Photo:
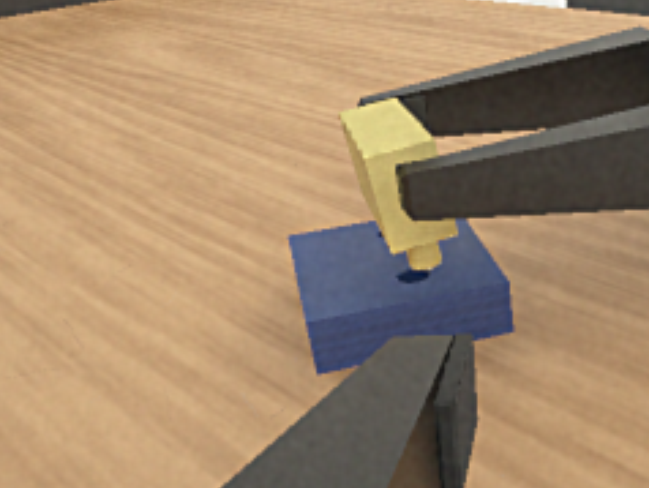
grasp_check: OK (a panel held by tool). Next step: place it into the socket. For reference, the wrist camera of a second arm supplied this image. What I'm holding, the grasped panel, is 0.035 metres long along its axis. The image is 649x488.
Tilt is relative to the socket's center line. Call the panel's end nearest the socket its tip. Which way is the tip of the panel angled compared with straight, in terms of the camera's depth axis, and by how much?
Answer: Toward the camera, 3°
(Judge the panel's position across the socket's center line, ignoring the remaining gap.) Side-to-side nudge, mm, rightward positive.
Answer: -4.1 mm
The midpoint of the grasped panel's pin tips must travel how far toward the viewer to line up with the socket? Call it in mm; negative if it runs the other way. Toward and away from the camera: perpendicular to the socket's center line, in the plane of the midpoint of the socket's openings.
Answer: -17.1
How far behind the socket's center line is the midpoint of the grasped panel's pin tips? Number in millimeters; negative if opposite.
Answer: -17.1
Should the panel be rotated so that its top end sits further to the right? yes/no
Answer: yes
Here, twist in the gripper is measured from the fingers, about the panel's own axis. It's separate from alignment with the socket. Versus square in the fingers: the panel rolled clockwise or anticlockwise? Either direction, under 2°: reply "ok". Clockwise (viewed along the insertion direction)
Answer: ok
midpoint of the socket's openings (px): (401, 252)
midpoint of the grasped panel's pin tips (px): (414, 243)
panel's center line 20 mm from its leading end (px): (396, 177)
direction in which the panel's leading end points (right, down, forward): [0.19, 0.87, 0.45]
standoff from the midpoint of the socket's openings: 9.6 mm
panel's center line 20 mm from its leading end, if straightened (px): (405, 177)
